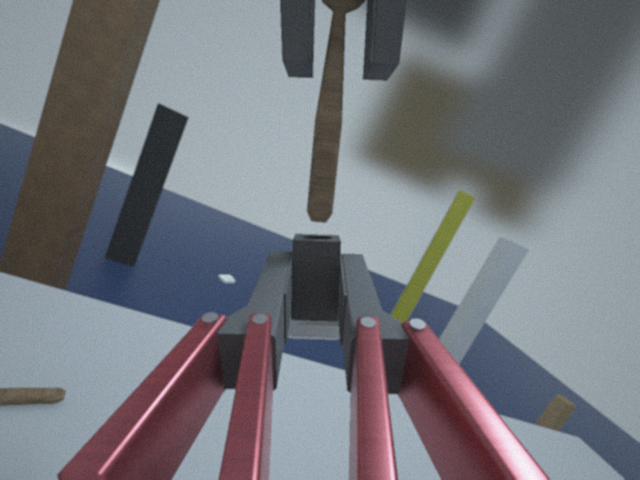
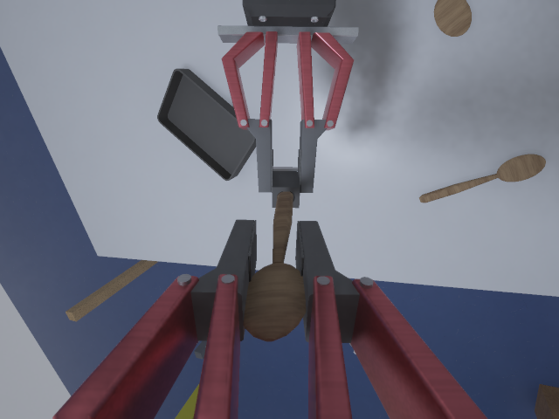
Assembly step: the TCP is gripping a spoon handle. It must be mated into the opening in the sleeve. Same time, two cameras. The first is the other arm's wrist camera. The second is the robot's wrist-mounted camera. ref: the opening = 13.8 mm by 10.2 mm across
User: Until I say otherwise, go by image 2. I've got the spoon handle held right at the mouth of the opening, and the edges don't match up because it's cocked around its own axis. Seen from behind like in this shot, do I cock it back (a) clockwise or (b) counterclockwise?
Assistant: a
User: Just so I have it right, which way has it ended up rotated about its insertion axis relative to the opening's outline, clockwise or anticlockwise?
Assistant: Anticlockwise
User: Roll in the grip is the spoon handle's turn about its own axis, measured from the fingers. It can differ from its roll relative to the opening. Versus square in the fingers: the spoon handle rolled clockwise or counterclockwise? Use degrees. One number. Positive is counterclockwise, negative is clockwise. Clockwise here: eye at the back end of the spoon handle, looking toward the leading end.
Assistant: 9
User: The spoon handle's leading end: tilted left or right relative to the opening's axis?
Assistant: Right
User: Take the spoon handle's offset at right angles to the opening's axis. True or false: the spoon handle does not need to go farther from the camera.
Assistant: False
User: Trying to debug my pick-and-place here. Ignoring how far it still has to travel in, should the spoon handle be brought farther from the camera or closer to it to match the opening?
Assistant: Farther
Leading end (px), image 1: (318, 221)
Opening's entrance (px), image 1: (317, 237)
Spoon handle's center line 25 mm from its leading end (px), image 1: (324, 161)
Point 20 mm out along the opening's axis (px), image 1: (318, 192)
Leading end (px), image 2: (285, 194)
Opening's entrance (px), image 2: (285, 197)
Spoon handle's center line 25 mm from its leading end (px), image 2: (283, 210)
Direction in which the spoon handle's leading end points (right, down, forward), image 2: [0.06, -0.45, 0.89]
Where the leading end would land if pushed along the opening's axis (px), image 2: (285, 190)
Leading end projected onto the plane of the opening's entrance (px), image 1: (318, 239)
